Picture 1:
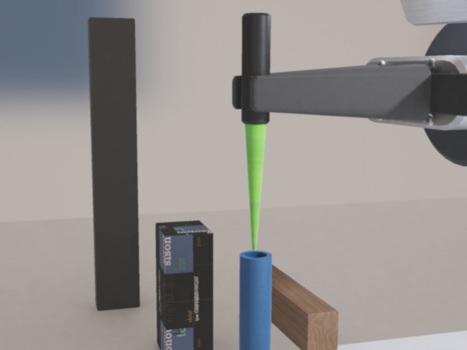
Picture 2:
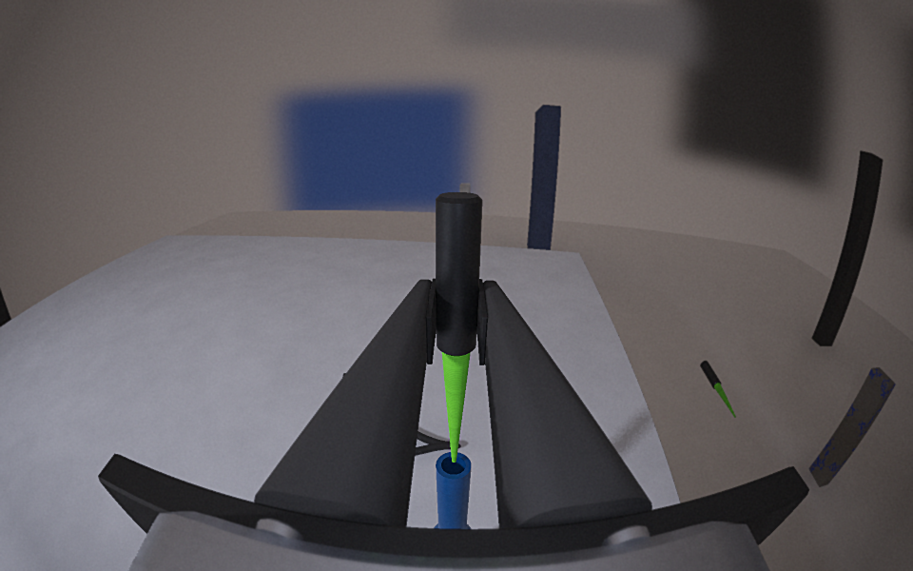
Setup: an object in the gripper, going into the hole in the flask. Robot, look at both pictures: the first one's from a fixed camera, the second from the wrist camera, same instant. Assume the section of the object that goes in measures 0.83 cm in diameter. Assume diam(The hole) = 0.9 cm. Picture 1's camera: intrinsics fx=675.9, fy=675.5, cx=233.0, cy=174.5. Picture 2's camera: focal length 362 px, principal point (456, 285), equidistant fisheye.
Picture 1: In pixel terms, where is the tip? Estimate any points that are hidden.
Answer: (254, 250)

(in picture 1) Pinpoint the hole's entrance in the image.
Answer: (255, 254)

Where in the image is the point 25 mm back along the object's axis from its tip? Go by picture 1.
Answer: (254, 188)

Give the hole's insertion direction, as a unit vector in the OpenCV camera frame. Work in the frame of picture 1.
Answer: [0.00, 0.99, 0.15]

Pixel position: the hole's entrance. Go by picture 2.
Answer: (453, 465)

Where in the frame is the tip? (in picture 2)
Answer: (454, 460)

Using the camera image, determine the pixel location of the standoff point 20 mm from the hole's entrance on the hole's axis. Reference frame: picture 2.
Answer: (454, 428)

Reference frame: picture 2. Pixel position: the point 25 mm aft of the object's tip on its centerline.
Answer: (455, 412)

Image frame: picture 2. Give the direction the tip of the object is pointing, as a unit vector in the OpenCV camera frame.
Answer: [-0.02, 0.91, 0.41]

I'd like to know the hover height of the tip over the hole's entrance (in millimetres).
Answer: 2.0

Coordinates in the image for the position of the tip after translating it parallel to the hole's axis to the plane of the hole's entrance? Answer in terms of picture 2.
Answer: (454, 463)

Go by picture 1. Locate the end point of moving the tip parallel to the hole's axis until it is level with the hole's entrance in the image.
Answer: (254, 254)

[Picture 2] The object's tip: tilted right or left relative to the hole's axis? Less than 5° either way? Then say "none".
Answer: none

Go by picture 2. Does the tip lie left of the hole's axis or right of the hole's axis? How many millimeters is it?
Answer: 0.2 mm right

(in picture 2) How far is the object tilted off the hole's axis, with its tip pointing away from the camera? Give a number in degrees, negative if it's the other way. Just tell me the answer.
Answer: 0.0
